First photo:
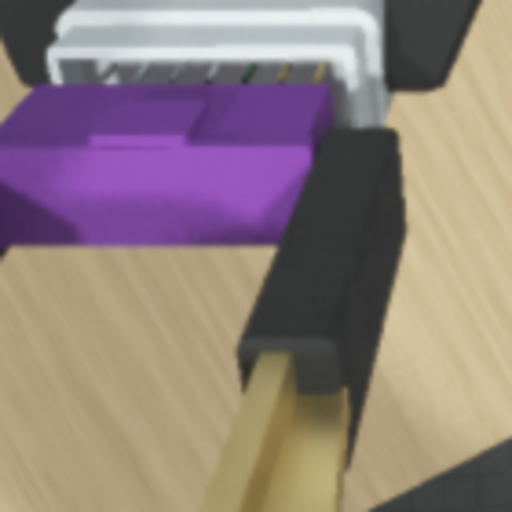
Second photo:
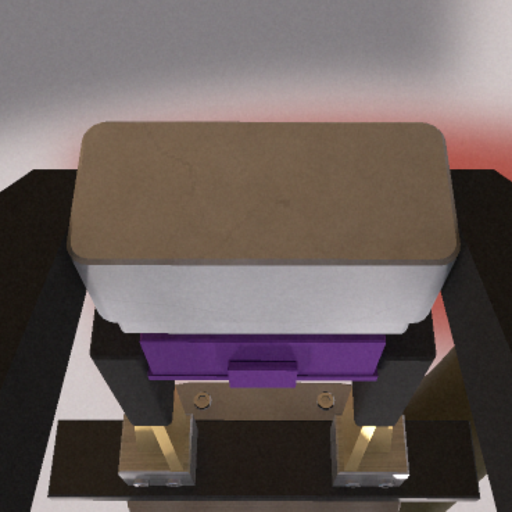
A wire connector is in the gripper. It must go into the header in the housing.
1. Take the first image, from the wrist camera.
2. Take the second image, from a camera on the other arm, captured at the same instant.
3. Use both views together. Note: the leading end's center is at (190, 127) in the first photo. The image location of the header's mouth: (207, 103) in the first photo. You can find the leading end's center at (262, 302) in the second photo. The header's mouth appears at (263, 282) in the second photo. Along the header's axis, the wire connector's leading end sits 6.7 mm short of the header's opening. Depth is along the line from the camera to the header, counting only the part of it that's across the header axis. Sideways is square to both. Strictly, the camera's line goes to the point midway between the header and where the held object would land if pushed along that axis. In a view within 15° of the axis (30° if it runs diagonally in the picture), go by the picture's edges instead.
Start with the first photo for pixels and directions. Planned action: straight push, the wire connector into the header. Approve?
Yes. It's lined up and straight, so push it straight in.

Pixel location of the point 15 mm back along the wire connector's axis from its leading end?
(151, 190)

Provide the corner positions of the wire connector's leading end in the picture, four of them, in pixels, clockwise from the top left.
(36, 83), (331, 82), (340, 170), (55, 172)

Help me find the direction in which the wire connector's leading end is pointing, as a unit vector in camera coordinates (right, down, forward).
[0.00, -0.46, 0.89]

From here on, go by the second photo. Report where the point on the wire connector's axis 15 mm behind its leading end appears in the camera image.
(262, 340)

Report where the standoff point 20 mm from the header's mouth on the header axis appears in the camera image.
(264, 336)

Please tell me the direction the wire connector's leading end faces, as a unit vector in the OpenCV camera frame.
[0.00, -0.51, -0.86]

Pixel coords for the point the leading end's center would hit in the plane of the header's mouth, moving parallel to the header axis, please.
(262, 282)

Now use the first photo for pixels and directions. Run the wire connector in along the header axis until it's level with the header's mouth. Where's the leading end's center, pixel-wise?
(206, 103)

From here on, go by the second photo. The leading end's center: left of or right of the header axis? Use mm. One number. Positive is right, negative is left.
-0.1

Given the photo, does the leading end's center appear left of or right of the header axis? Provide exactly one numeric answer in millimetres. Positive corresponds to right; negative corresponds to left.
-0.1
